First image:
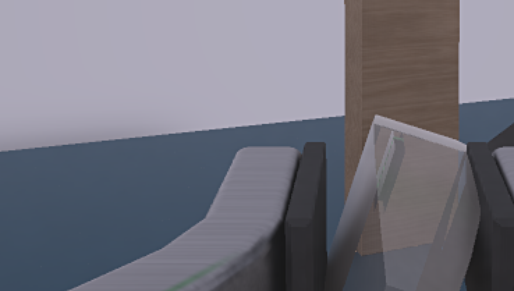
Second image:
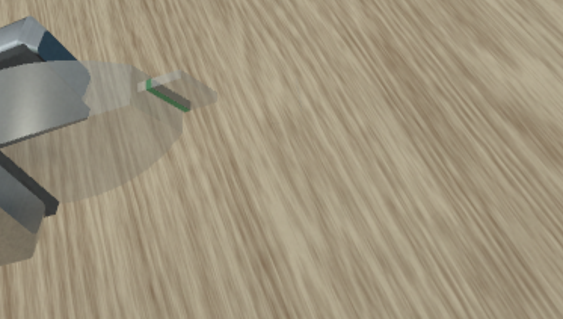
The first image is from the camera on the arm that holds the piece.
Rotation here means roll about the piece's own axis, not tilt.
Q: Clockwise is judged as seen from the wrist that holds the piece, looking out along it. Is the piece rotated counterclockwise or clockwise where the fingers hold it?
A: Clockwise
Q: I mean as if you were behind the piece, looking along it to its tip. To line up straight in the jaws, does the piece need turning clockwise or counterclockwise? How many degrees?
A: 18° counterclockwise
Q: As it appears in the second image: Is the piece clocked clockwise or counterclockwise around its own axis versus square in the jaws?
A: Counterclockwise
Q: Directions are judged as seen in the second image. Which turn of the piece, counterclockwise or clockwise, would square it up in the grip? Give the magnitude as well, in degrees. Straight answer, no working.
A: 18° clockwise
